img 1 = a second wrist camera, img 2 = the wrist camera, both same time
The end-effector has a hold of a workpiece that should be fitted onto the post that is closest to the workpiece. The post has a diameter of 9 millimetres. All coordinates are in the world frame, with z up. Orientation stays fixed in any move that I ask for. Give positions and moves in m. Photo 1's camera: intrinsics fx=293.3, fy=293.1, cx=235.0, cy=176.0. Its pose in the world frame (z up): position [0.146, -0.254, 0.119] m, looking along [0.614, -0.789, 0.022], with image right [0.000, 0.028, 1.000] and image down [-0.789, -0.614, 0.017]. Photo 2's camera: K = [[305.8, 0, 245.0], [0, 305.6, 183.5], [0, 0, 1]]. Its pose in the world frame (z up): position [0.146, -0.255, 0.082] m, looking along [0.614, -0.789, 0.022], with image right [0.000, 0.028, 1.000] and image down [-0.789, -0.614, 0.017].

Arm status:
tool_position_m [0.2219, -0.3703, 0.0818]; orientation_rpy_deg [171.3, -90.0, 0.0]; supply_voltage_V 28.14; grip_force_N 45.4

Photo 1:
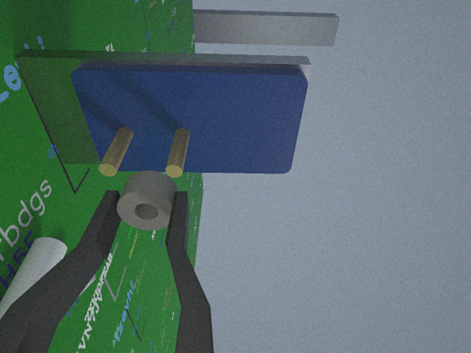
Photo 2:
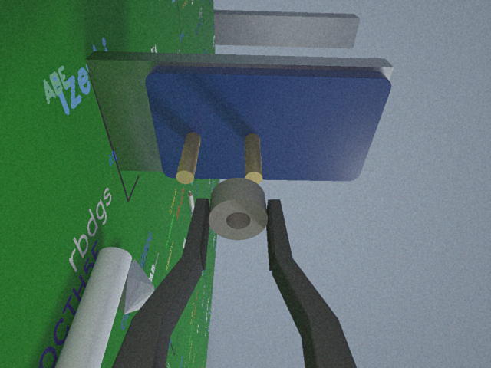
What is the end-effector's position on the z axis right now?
0.0818

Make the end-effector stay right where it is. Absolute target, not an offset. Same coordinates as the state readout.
[0.2219, -0.3703, 0.0818]

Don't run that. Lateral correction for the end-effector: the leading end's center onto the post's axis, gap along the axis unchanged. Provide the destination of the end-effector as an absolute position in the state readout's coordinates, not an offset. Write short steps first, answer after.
Now at [0.2219, -0.3703, 0.0818]
Move by [-0.0003, -0.0015, 0.0080]
x: 0.2219 - 0.0003 = 0.2216
y: -0.3703 - 0.0015 = -0.3718
z: 0.0818 + 0.0080 = 0.0898
Answer: [0.2216, -0.3718, 0.0898]
